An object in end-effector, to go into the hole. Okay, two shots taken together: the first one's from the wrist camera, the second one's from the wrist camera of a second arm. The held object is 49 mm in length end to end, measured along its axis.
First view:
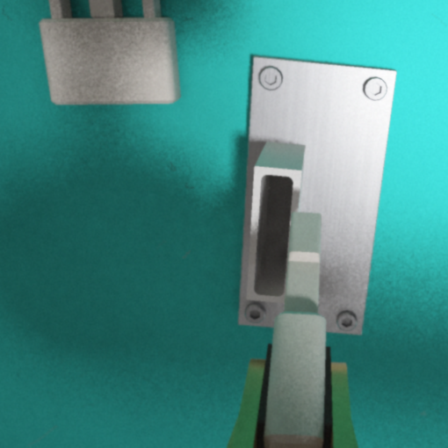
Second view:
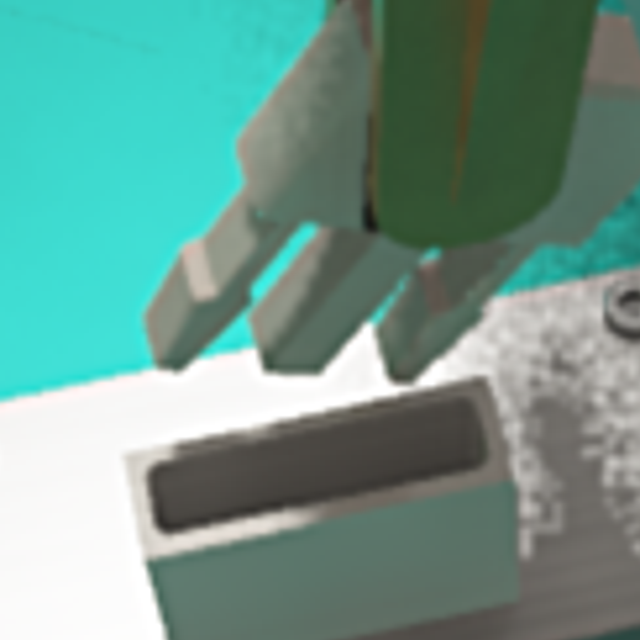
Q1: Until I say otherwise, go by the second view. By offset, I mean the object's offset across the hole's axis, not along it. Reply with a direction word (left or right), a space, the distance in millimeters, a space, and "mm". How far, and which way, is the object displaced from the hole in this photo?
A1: left 1.7 mm
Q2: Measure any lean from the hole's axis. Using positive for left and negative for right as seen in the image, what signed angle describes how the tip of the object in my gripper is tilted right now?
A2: 32°
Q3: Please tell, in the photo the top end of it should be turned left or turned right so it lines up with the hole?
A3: left
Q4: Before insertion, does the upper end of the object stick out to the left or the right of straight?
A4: right
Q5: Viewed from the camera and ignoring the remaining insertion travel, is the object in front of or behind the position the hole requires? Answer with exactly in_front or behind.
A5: behind
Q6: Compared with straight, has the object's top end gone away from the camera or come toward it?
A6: Away
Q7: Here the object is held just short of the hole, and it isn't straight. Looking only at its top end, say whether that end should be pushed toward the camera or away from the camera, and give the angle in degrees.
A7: Toward the camera, 4°
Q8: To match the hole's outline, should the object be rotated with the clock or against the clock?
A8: with
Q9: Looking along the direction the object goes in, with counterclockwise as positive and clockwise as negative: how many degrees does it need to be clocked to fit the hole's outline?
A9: -2°
